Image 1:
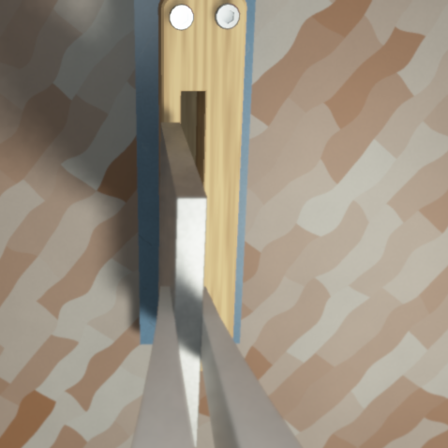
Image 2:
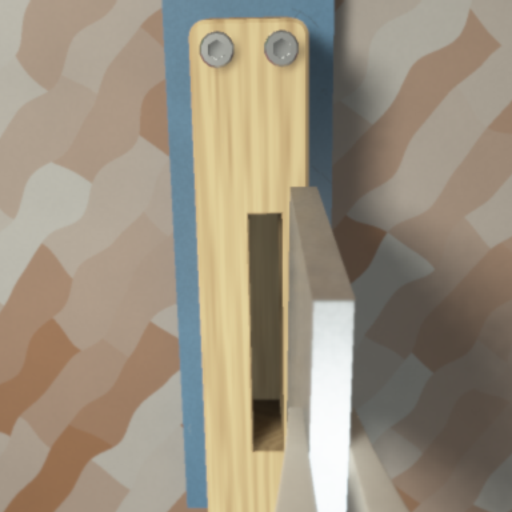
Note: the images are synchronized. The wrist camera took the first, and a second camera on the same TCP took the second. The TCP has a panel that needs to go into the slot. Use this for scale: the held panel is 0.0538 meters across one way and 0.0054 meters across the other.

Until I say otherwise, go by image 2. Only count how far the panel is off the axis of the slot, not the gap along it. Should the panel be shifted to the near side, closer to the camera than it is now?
No
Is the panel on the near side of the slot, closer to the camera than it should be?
Yes
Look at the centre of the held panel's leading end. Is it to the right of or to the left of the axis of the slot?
right
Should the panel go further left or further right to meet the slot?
left
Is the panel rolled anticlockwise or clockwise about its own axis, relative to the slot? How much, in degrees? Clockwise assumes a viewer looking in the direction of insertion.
1° clockwise
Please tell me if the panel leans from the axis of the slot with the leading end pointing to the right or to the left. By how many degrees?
0°
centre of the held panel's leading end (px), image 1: (168, 211)
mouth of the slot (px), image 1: (191, 184)
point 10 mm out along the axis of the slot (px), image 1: (194, 193)
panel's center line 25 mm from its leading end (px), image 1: (173, 240)
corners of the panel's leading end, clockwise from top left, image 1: (160, 122), (179, 122), (175, 292), (158, 292)
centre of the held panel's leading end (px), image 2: (300, 312)
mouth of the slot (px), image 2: (267, 338)
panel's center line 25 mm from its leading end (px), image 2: (307, 353)
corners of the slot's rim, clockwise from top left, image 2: (248, 214), (282, 213), (284, 451), (253, 452)
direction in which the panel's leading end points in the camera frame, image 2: [0.00, -0.36, 0.93]
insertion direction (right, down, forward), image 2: [-0.01, -0.36, 0.93]
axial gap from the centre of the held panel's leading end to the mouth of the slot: 3.9 mm
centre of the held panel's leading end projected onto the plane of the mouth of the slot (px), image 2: (299, 306)
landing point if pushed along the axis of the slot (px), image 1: (168, 207)
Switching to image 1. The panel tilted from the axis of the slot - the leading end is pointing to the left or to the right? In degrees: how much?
0°
